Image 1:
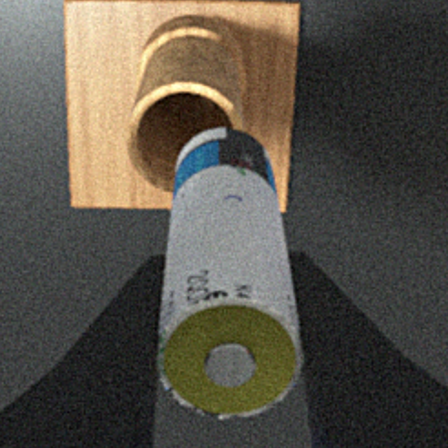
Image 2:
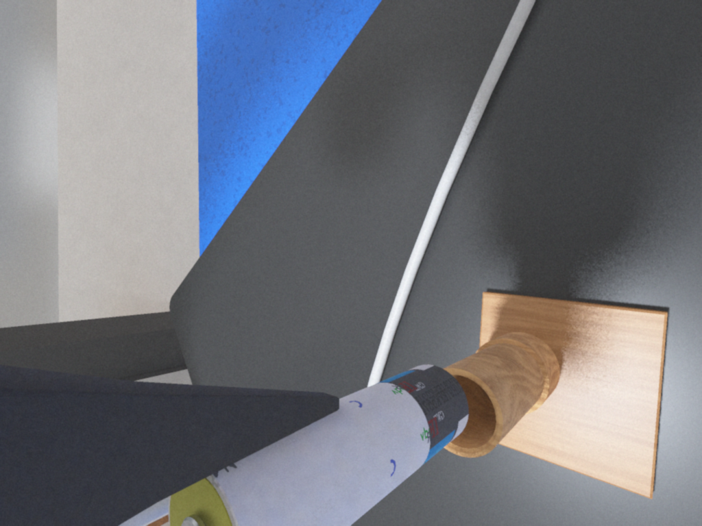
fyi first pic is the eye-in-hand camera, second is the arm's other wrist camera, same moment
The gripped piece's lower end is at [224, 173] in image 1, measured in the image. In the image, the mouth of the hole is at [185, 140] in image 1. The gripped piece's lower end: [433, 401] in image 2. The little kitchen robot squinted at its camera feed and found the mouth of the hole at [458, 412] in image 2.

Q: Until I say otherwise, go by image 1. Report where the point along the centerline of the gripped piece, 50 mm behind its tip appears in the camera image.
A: [227, 290]

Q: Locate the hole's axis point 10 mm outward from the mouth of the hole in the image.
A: [183, 155]

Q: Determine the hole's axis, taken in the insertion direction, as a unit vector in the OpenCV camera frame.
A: [-0.01, -0.49, 0.87]

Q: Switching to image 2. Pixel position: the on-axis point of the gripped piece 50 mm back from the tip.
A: [304, 479]

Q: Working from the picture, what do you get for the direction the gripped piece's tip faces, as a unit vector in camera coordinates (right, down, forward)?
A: [0.64, 0.00, 0.77]

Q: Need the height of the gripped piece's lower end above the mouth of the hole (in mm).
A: 19.1 mm

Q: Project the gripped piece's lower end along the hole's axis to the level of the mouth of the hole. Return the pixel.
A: [461, 384]

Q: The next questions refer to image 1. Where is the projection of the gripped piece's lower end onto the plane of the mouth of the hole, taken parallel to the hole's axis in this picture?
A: [223, 142]
